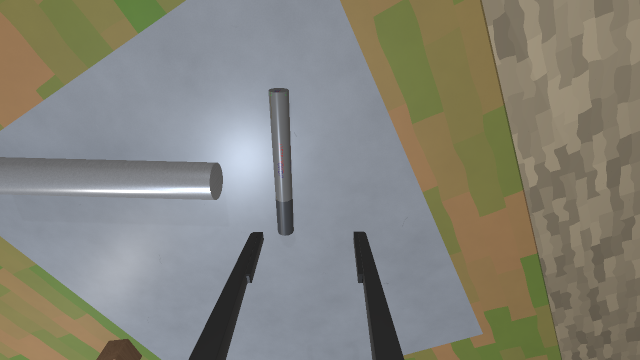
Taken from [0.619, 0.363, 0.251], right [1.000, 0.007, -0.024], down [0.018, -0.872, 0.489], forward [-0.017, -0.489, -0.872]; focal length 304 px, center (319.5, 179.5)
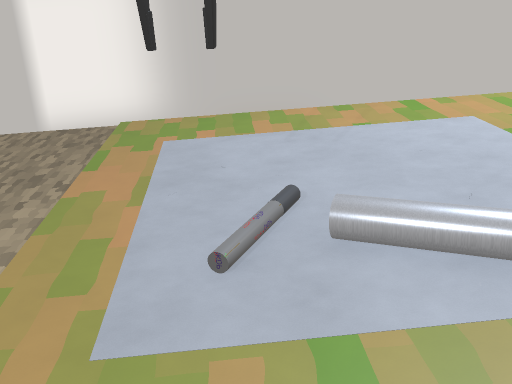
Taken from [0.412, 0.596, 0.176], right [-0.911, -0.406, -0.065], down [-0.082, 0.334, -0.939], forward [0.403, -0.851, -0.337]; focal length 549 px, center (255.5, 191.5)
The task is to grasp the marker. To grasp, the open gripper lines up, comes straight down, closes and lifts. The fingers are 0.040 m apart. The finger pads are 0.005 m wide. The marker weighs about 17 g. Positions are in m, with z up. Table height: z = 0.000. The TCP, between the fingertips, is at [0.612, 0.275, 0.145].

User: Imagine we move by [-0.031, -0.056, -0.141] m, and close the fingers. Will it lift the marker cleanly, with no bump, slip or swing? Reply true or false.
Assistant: true

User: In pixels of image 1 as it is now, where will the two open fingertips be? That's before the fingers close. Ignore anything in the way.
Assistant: [263, 184] and [306, 184]

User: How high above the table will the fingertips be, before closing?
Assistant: 0.004 m

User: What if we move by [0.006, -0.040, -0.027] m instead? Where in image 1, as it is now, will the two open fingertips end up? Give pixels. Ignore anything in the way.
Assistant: [287, 259] and [355, 259]

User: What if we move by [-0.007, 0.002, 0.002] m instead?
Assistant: [247, 234] and [338, 233]
